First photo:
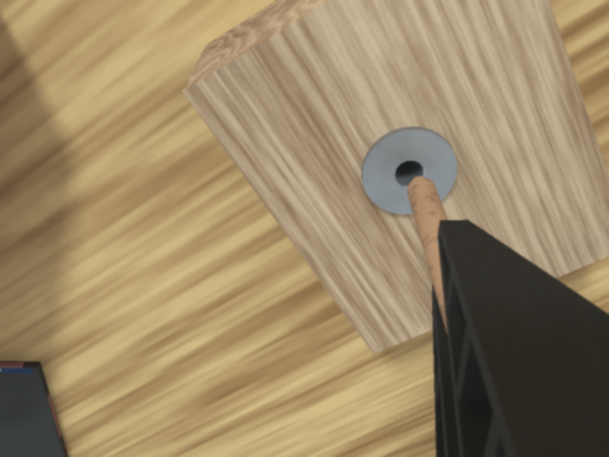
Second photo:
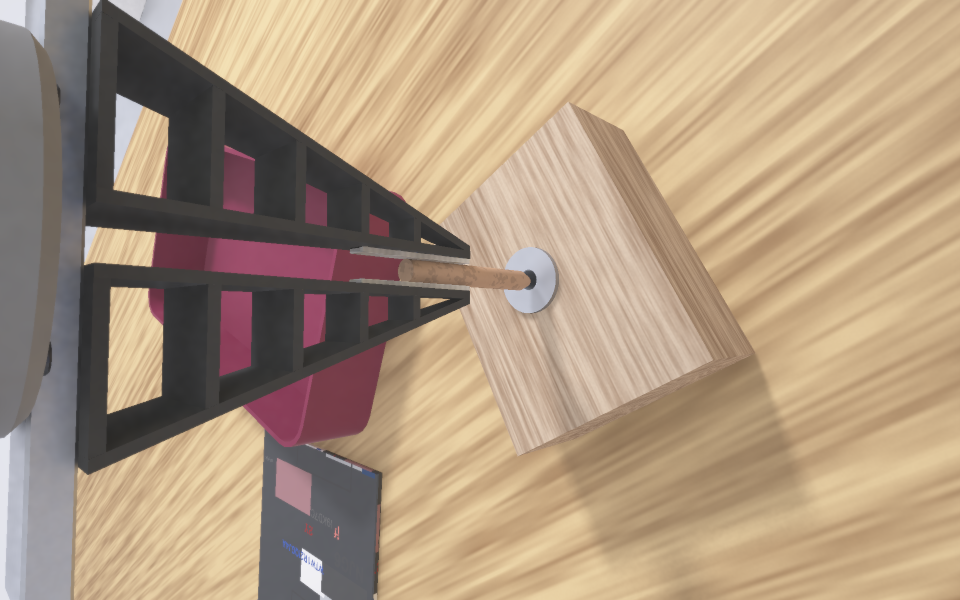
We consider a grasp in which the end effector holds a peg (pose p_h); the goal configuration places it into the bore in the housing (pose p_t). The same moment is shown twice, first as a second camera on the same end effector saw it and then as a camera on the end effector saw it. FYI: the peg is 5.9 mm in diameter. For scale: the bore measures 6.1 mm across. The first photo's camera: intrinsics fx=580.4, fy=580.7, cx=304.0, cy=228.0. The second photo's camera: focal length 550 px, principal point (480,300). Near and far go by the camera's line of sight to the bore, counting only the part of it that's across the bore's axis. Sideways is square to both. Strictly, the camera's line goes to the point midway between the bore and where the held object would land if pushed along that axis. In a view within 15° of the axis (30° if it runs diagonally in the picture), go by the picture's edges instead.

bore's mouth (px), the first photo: (409,173)
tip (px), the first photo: (418,182)
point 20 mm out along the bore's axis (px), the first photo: (426,223)
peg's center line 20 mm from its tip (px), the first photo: (435,233)
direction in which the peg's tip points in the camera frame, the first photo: [0.01, -0.53, 0.85]
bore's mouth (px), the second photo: (528,280)
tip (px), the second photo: (526,281)
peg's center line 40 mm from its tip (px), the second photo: (426,272)
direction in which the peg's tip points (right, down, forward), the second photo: [0.69, 0.03, 0.73]
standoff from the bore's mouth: 2.8 mm
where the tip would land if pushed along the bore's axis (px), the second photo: (532,281)
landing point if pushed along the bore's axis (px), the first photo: (416,176)
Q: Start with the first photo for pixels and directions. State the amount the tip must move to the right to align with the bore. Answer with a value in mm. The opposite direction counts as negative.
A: -1.2
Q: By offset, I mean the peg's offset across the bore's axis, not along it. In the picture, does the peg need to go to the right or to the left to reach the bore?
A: It needs to go to the left.
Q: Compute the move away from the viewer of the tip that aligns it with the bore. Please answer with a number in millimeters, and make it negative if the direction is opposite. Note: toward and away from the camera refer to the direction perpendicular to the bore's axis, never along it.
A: -1.1
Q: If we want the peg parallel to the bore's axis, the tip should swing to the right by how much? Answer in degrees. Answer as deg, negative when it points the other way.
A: -1
